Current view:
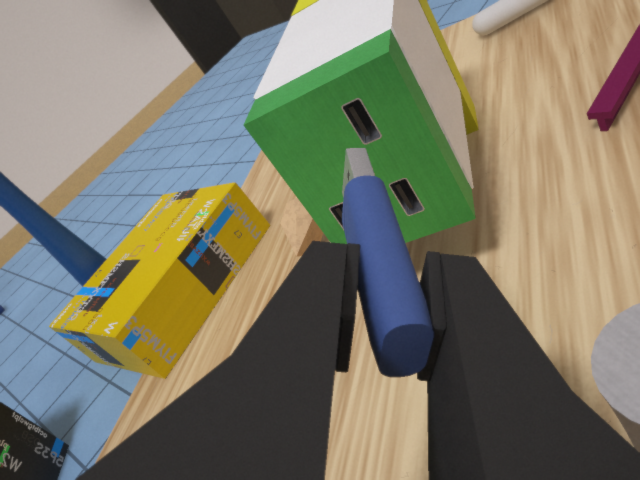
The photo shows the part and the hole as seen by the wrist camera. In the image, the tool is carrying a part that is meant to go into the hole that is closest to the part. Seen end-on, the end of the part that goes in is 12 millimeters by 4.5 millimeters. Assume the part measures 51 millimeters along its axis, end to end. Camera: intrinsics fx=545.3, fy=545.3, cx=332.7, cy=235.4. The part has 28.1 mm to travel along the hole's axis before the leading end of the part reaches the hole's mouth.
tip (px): (353, 170)
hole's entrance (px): (361, 121)
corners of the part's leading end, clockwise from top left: (345, 147), (366, 147), (361, 192), (341, 193)
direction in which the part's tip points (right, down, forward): [-0.13, -0.64, 0.76]
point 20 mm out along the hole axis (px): (355, 163)
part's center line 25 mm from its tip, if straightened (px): (342, 245)
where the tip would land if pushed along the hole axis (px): (362, 110)
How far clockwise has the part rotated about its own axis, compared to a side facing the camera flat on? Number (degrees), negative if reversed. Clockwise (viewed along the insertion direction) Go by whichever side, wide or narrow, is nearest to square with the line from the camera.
18.2
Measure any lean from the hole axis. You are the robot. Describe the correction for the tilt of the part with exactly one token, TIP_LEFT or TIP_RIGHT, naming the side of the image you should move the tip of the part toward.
TIP_RIGHT
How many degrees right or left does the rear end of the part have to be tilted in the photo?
13.6° left.
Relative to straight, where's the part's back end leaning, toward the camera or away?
It's leaning toward the camera.
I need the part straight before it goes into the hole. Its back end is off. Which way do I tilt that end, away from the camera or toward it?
Away from the camera.
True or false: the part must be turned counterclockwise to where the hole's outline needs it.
True
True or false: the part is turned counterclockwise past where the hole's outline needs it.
False
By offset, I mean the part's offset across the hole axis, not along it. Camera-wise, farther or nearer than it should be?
Nearer
